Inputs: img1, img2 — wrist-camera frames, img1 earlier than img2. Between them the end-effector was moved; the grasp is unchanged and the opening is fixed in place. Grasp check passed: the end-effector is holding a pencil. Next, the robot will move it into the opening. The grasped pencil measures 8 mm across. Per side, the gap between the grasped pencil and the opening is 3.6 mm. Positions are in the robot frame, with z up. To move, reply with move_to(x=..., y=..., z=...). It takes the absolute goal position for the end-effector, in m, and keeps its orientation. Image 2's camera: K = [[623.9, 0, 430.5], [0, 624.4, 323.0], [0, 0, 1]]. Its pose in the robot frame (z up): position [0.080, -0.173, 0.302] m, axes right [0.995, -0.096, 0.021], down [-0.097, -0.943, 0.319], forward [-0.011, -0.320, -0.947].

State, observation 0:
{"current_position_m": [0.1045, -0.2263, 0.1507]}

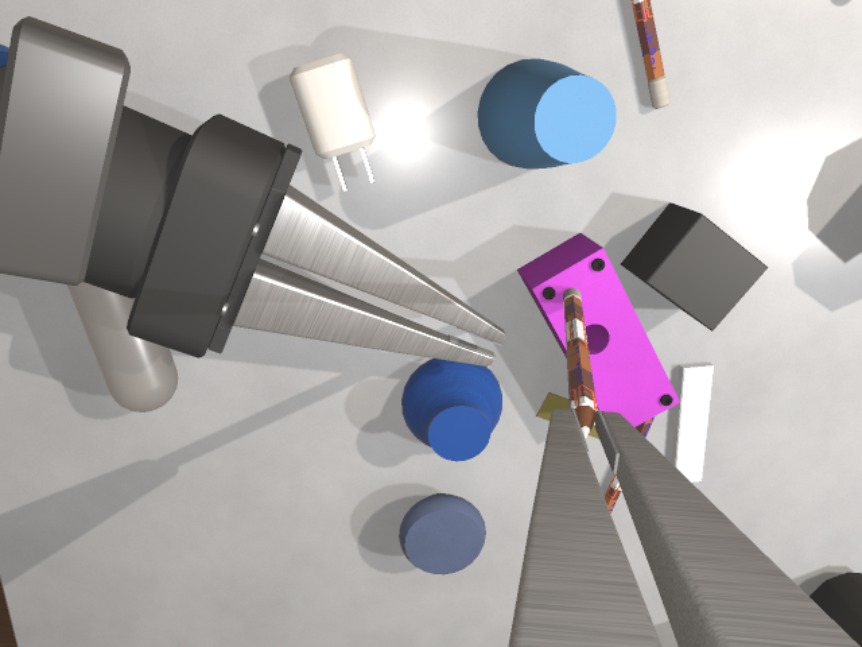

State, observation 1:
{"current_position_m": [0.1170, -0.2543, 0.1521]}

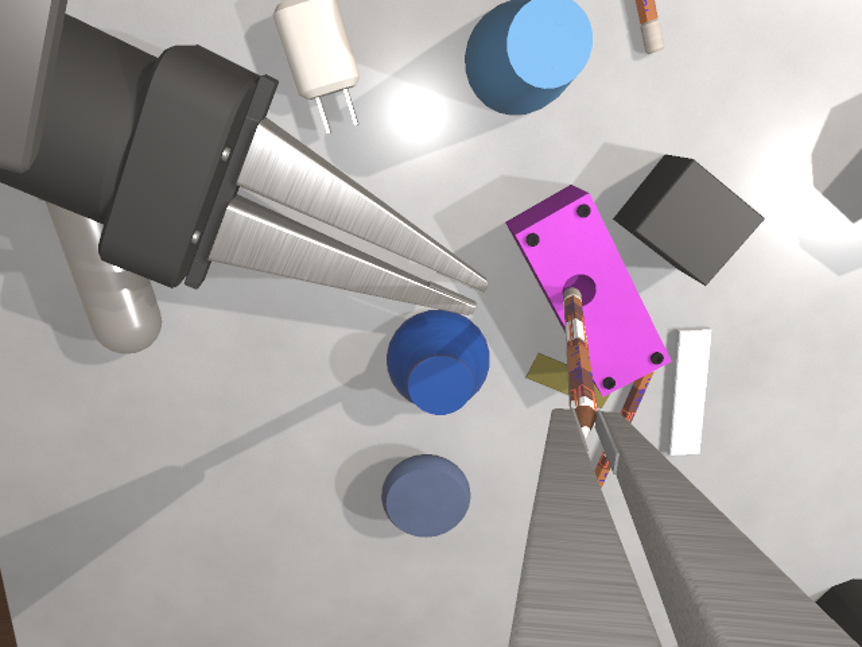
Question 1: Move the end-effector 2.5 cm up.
move_to(x=0.1170, y=-0.2543, z=0.1771)
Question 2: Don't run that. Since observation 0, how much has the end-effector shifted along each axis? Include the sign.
[0.0125, -0.0280, 0.0014]
